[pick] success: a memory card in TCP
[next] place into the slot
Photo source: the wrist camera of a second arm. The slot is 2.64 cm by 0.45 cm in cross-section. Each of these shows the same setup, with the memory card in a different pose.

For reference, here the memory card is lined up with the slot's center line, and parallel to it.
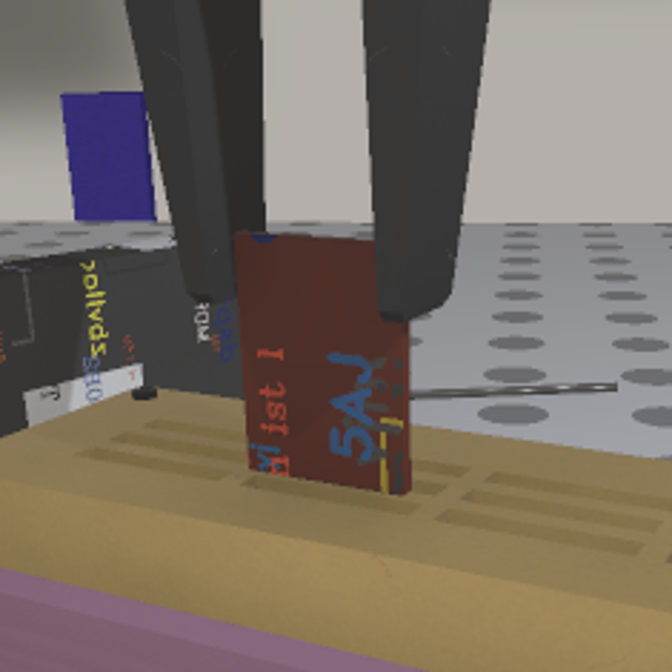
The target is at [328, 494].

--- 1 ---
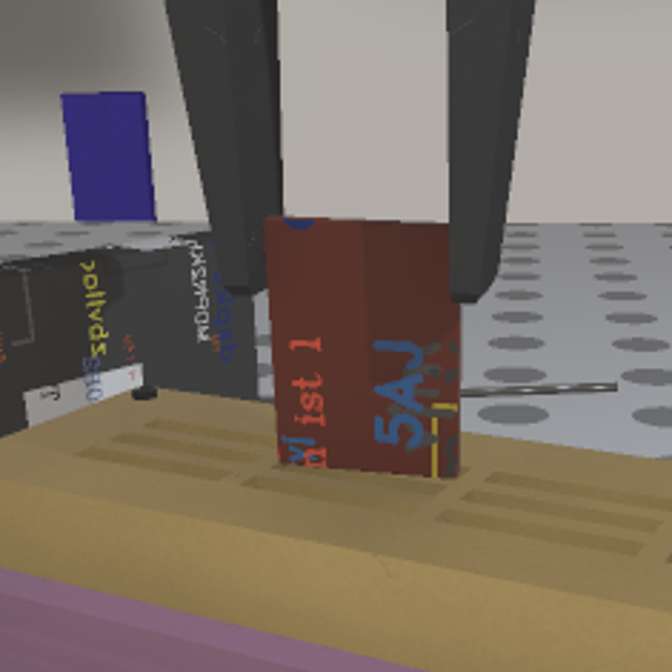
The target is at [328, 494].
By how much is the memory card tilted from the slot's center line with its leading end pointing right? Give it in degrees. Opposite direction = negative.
0
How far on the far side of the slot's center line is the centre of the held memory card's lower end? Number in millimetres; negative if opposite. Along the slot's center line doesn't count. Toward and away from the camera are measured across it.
-3.1
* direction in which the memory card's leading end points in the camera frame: [0.01, 0.89, 0.45]

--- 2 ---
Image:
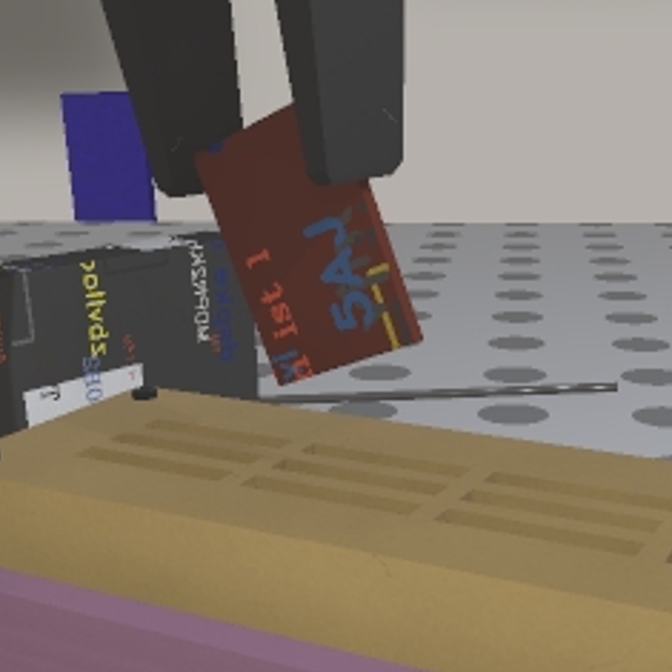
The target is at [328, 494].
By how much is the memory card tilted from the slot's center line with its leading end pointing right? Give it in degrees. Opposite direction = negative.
18
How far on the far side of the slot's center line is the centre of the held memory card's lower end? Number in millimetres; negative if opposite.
2.0
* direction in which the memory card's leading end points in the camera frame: [0.34, 0.92, 0.20]

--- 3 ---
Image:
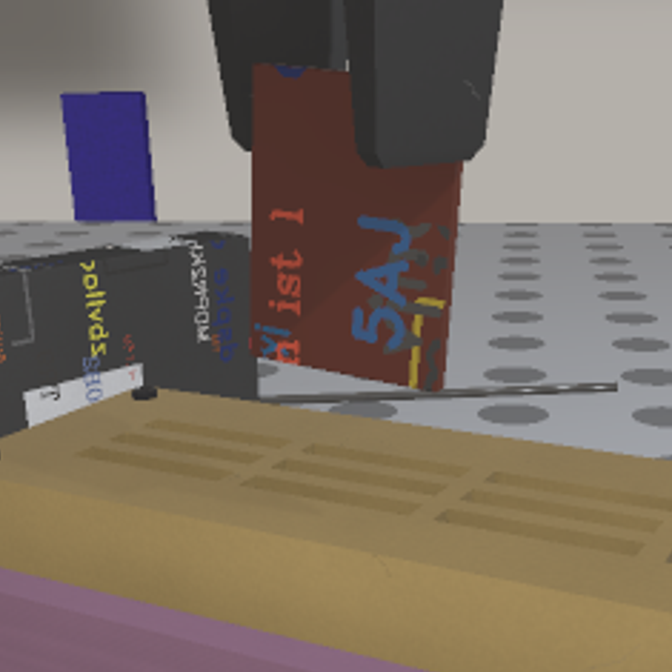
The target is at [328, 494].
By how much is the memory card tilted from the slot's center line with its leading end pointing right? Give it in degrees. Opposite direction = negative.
-4
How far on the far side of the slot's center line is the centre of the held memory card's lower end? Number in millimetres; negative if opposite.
-16.5
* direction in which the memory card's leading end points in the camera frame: [-0.07, 0.91, 0.41]

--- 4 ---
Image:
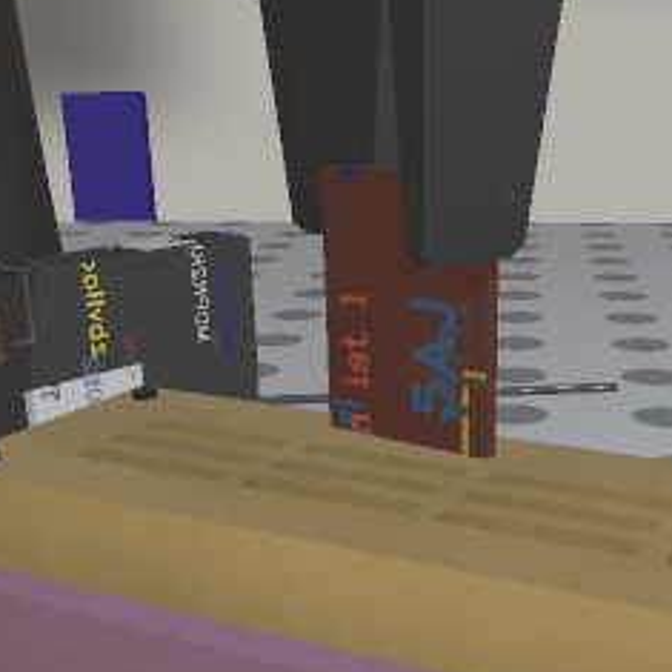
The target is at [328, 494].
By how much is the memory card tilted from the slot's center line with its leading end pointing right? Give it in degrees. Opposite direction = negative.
0
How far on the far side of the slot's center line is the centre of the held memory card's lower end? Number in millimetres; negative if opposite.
-10.0
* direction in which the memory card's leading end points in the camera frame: [0.01, 0.93, 0.37]

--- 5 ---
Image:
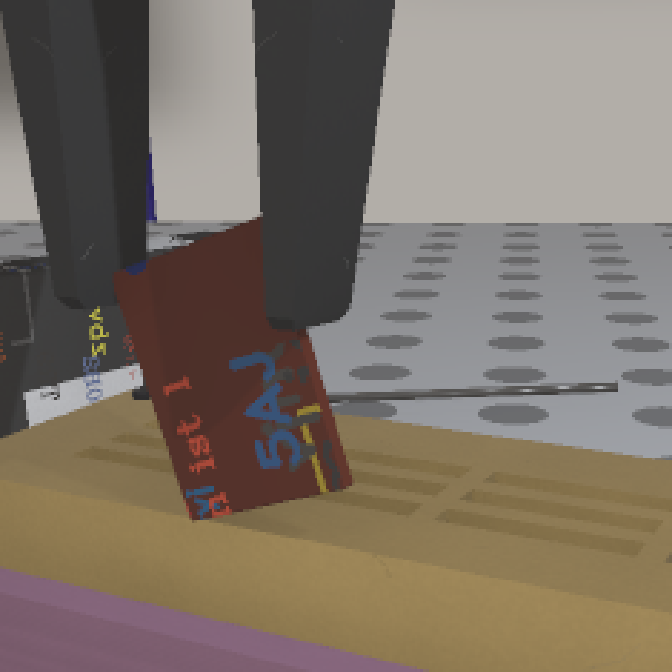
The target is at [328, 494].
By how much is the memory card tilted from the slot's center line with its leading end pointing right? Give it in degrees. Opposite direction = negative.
14
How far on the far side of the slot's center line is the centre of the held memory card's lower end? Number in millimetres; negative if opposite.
-13.5
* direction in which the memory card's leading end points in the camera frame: [0.28, 0.94, 0.17]

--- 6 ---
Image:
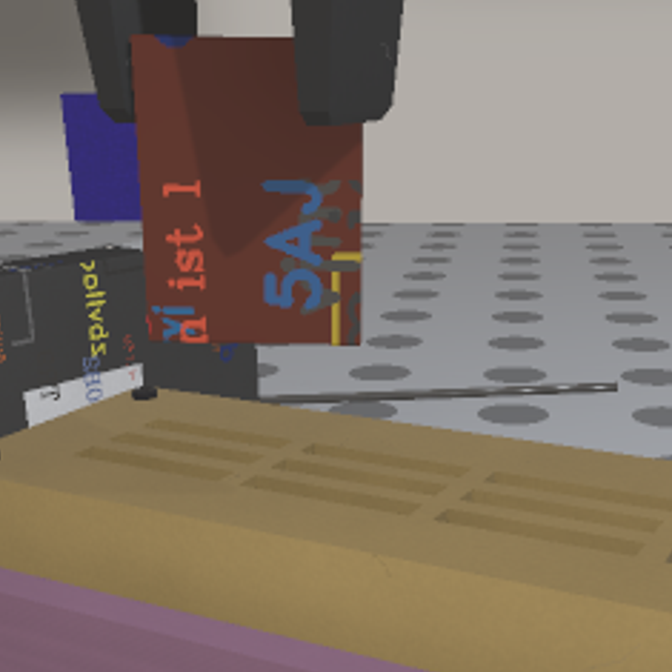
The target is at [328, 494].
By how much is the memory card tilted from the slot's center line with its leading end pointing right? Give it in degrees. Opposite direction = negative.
-2
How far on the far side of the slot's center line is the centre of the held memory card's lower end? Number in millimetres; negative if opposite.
-14.7
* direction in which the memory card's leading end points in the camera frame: [-0.02, 0.93, 0.37]
